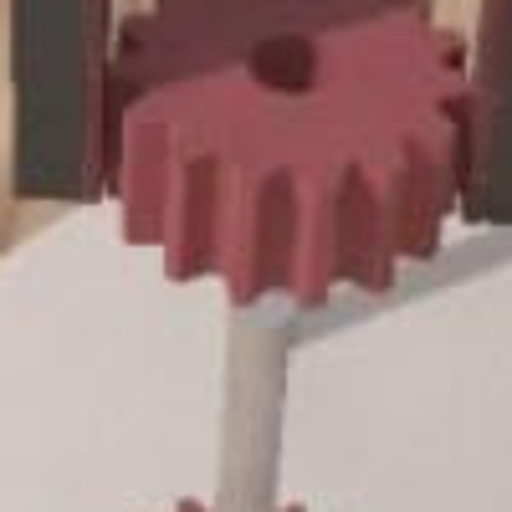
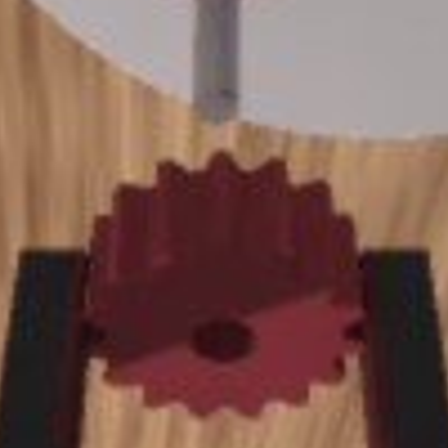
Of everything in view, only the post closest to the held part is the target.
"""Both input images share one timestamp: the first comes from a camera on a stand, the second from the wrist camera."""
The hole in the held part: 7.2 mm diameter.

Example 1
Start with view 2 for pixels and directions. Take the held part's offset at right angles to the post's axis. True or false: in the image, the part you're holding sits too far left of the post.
False
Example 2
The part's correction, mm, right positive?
-0.8 mm
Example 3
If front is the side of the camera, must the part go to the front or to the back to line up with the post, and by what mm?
To the front, 4.5 mm.
